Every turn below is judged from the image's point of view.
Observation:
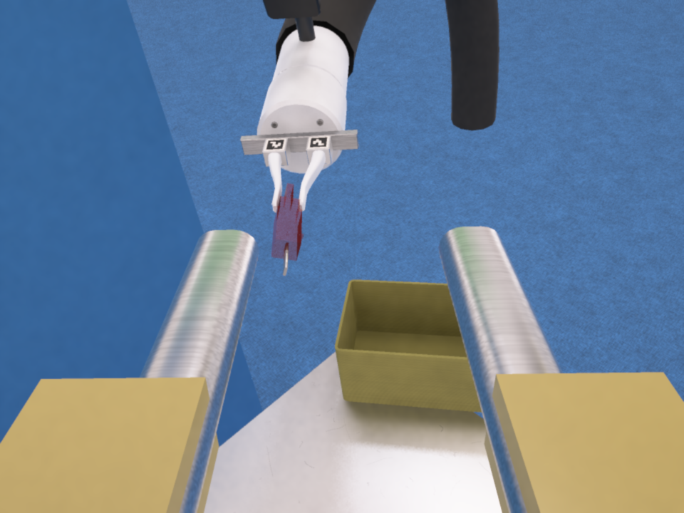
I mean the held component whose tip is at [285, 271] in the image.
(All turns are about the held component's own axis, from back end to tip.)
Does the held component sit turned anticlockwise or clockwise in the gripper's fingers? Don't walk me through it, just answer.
Clockwise

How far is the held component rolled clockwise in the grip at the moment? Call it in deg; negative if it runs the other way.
20
